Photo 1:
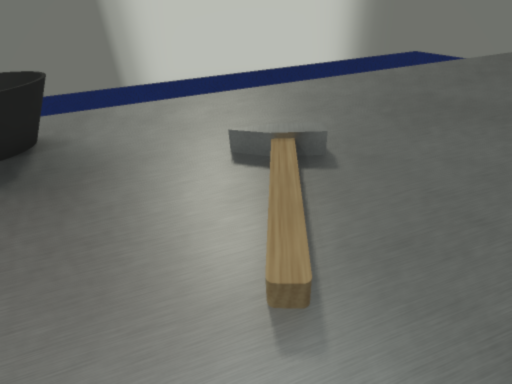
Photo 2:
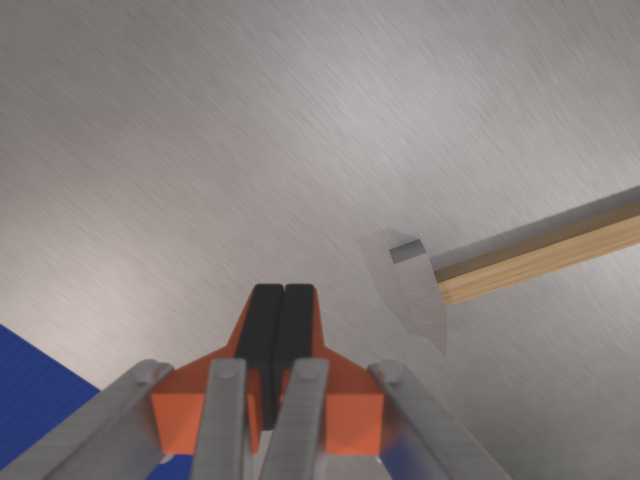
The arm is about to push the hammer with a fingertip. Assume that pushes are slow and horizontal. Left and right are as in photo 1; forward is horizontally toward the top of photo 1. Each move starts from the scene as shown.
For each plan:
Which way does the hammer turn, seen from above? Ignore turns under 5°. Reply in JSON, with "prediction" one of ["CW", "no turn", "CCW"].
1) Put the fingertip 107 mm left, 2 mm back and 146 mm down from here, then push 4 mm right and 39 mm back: {"prediction": "no turn"}
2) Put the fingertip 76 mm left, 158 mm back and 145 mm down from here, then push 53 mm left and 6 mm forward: {"prediction": "CW"}
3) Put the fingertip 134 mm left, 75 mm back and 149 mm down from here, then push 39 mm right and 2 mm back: {"prediction": "CCW"}
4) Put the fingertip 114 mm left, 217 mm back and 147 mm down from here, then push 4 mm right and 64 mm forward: {"prediction": "no turn"}
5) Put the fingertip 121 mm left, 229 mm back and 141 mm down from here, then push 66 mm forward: {"prediction": "no turn"}
